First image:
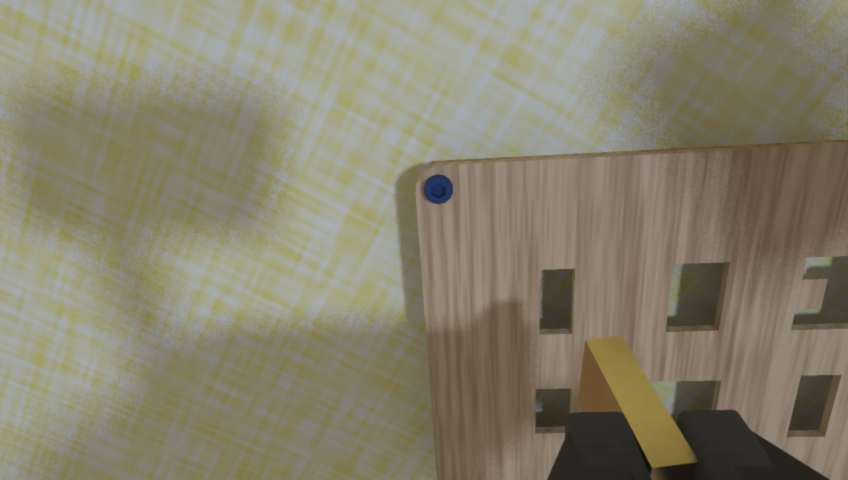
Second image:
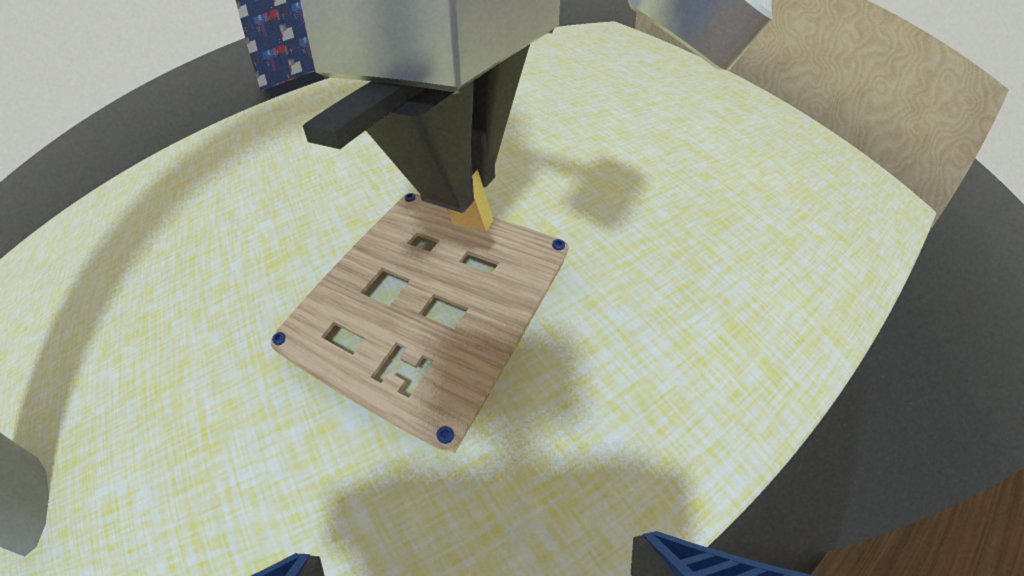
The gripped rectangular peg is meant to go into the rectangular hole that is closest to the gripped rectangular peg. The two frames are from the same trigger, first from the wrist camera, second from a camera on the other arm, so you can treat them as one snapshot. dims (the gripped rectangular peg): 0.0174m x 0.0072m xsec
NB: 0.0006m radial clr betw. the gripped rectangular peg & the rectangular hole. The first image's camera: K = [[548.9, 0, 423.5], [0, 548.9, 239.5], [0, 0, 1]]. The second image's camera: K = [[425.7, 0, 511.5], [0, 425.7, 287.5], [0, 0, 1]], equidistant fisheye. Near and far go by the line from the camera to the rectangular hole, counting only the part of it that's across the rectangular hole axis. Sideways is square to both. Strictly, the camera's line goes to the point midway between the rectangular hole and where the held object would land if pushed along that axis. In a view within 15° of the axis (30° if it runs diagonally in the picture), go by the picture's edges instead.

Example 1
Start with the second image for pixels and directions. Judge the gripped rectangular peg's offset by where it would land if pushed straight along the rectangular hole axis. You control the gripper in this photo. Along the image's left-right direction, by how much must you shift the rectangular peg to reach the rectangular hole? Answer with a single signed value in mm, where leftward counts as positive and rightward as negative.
-1.4 mm

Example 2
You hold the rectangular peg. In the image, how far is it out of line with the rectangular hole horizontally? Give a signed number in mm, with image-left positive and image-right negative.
+1.4 mm

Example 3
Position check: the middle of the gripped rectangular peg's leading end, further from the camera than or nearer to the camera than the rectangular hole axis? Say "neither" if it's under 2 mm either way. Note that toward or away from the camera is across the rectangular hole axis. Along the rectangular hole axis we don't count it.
Nearer

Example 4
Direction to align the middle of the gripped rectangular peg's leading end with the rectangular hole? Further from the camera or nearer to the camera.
Further

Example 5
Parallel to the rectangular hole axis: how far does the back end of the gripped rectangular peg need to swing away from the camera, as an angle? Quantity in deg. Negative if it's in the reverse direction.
2

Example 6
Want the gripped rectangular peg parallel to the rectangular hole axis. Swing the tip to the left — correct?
Yes

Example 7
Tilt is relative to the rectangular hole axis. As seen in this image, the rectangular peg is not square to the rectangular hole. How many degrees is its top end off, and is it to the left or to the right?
11 degrees, to the left
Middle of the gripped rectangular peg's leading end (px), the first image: (598, 370)
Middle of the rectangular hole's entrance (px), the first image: (556, 302)
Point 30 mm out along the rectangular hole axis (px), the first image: (582, 375)
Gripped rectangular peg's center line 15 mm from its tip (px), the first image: (629, 430)
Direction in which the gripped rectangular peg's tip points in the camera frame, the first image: [-0.09, -0.51, 0.86]
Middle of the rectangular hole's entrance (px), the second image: (479, 261)
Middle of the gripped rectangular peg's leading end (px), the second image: (473, 222)
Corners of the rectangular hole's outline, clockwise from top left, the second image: (467, 250), (499, 262), (491, 273), (459, 261)
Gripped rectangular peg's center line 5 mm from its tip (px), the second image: (470, 214)
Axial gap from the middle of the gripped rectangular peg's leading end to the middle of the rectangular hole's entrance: 29.2 mm
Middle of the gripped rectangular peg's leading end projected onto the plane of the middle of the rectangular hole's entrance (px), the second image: (476, 266)
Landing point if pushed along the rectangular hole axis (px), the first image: (570, 300)
